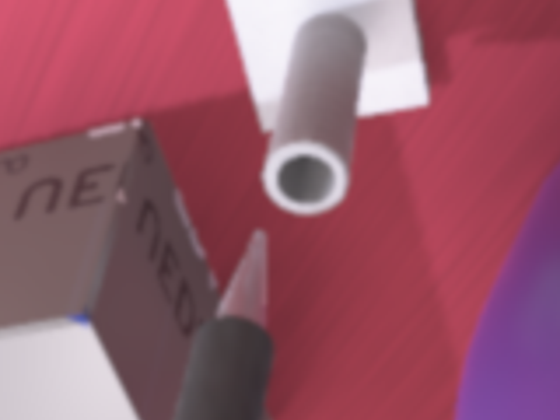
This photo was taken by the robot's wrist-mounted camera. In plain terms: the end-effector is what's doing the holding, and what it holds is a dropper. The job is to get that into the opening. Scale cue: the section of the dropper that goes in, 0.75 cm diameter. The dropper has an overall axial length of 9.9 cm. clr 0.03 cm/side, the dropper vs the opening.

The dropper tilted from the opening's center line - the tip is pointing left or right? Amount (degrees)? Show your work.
Tip at (260,235)
30 mm back along its center line: (225,385)
If it were straight, that would be at (231,382)
The difference has a component of 5.2 px left
At about 7.82 px/mm, that's 5.2 / 7.82 = 0.7 mm
Its back end leans asin(0.7 / 30) = 1° that way, so its tip points right
So: 1° right
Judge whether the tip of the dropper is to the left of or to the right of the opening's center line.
Left
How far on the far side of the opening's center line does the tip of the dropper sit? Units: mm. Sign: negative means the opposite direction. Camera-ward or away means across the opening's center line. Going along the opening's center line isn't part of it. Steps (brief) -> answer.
Tip at (260,235), opening at (305,180)
Gap along the axis ≈ 0.2 mm
Pushed straight in, it lands at (261,234)
Its miss has a component of 61.6 px to the far side
Scale that way ≈ 6.03 px/mm
Offset = 61.6 / 6.03 = 10.2 mm
So: 10.2
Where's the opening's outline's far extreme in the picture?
(300,204)
